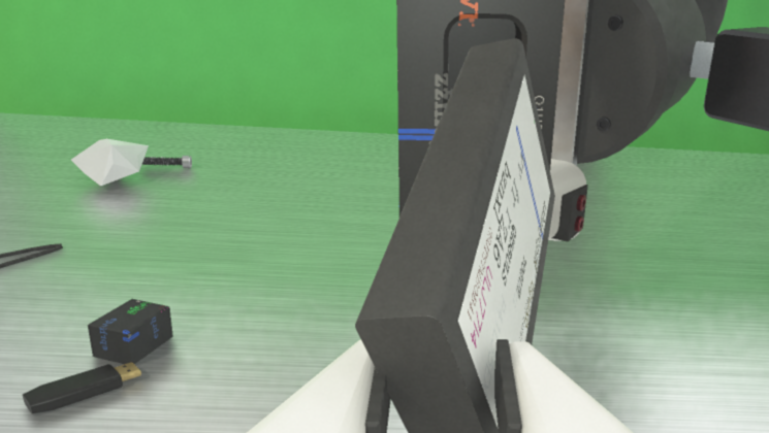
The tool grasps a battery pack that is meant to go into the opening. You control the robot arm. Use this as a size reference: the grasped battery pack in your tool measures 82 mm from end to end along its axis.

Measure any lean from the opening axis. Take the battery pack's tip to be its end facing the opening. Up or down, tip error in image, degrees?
Up 17.1°
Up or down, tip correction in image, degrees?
Down 17.1°
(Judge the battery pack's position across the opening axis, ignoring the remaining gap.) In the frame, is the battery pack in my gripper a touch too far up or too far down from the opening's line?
up
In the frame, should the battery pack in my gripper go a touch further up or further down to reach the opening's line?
down
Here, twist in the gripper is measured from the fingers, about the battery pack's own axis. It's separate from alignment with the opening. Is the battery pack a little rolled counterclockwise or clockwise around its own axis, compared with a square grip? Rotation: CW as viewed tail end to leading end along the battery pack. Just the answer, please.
Counterclockwise
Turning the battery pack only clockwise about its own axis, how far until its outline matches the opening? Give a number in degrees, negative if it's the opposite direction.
15.3
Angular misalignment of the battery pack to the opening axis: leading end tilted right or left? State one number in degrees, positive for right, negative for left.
11.7
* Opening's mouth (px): (482,119)
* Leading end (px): (514,129)
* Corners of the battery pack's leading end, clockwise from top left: (466,47), (521,36), (556,200), (508,206)
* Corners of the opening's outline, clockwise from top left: (449,18), (523,19), (511,209), (445,208)
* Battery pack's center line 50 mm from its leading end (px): (477,272)
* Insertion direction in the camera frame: [0.00, -0.44, 0.90]
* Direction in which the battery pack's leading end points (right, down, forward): [0.21, -0.67, 0.71]
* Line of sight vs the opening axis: 12.9°
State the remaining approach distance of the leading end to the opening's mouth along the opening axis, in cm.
Unclear when looking along the axis: roughly 1.30 to 3.20 cm. A look from the side would settle it.
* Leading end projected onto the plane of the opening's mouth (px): (508,113)
